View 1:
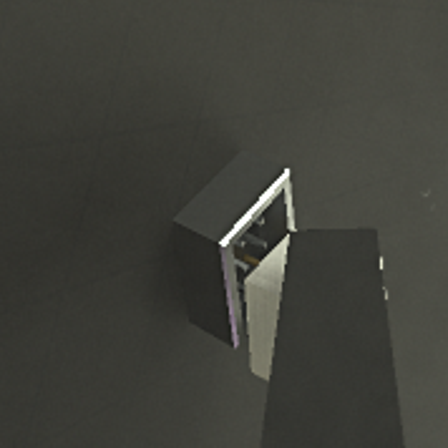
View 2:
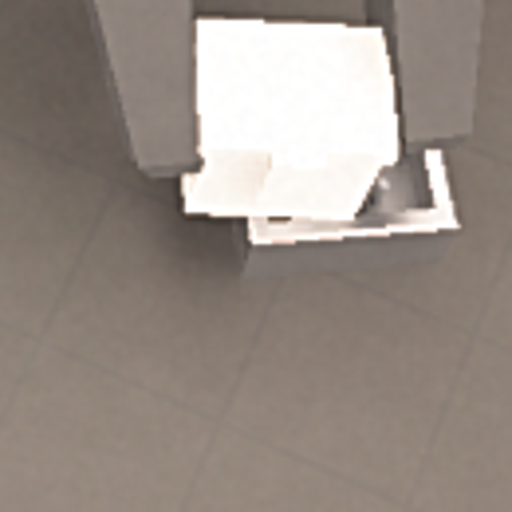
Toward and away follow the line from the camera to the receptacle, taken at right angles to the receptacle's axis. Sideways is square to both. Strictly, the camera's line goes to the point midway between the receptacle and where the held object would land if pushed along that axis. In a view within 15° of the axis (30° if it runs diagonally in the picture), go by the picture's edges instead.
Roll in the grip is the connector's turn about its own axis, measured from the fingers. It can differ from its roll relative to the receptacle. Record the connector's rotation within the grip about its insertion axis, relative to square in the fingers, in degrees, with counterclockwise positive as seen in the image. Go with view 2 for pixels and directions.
-6.9°

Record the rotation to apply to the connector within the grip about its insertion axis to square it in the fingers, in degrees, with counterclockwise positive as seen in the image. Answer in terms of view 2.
+6.9°

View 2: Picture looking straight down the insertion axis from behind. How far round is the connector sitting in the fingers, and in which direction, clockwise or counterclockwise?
6.9° clockwise

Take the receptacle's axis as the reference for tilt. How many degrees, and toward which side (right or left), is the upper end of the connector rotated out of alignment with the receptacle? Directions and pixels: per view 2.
2.8° to the right

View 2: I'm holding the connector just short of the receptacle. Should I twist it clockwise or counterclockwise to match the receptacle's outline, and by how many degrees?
Counterclockwise, 6.9 degrees.

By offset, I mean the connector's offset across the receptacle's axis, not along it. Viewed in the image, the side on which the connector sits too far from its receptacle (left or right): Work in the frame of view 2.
Left

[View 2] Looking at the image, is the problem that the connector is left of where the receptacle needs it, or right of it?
It's left of it.

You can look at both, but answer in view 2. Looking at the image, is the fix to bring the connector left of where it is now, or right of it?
The fix is to bring it right.

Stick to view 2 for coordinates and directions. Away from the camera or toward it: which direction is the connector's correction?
Away from the camera.
